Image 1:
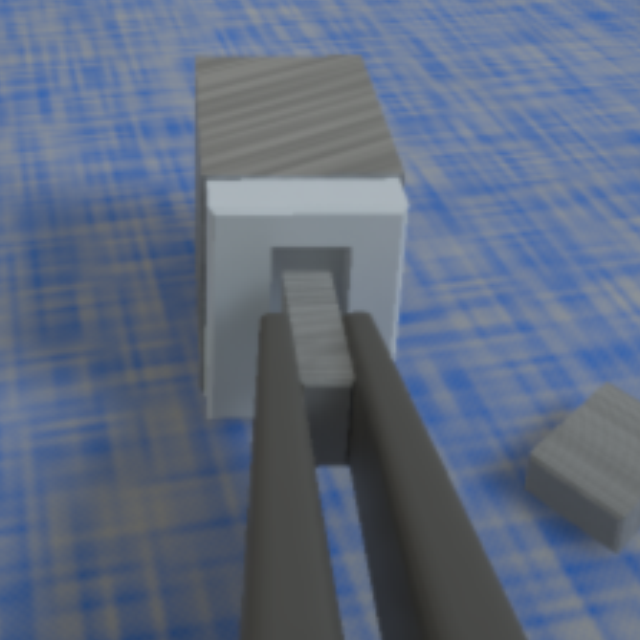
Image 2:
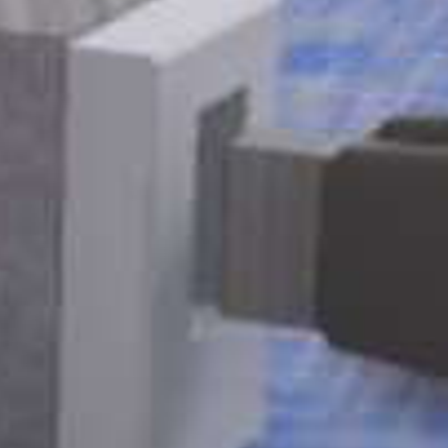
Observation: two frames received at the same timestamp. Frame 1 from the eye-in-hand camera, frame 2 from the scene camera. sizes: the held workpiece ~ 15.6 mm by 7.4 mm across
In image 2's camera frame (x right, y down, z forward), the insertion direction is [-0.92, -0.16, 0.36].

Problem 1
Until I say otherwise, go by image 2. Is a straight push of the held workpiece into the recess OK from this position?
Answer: Yes. It's lined up and straight, so slide it straight in.
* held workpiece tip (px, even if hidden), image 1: [303, 309]
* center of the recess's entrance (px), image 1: [309, 300]
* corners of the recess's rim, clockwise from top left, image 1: [271, 246], [352, 246], [345, 352], [268, 352]
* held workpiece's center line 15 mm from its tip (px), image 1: [316, 379]
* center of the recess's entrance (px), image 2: [219, 212]
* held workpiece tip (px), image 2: [232, 221]
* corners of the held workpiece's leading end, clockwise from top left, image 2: [223, 148], [248, 133], [242, 292], [217, 309]
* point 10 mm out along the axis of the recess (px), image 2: [326, 226]
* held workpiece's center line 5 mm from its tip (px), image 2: [286, 228]
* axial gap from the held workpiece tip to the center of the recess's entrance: 1.7 mm
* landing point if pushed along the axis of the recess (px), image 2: [214, 219]
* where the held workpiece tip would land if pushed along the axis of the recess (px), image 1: [302, 302]
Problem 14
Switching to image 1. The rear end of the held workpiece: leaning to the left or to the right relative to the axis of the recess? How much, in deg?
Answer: right, 0.3°
